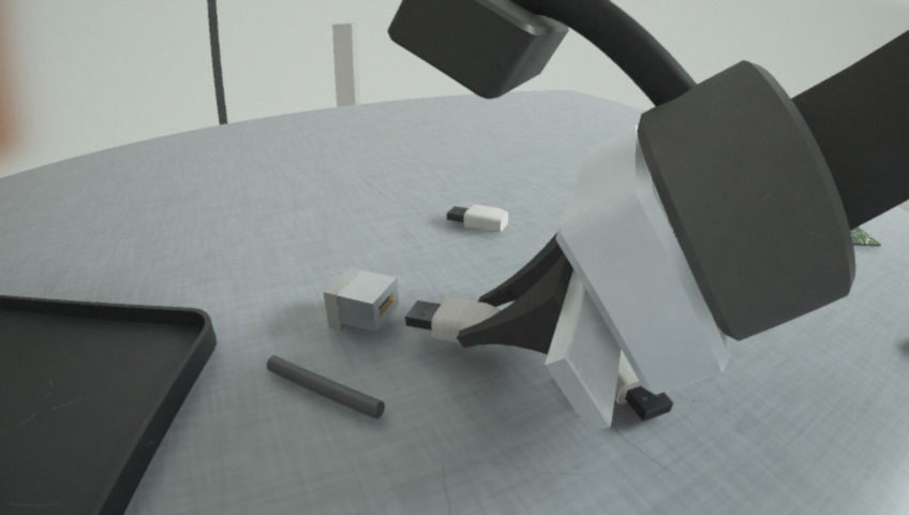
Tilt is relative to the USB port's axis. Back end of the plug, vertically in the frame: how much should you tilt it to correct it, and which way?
3°, down
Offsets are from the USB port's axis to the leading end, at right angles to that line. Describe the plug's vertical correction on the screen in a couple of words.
Move it up
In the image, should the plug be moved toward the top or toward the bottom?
Top
